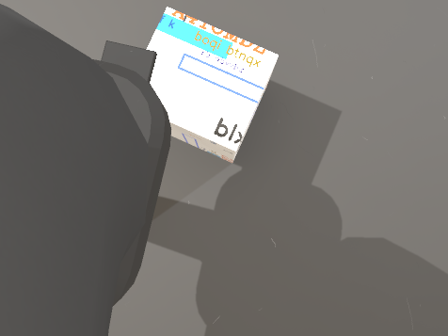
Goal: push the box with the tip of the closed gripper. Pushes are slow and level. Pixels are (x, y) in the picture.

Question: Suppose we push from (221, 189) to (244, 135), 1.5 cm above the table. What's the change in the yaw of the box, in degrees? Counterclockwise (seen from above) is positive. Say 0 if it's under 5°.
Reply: 29
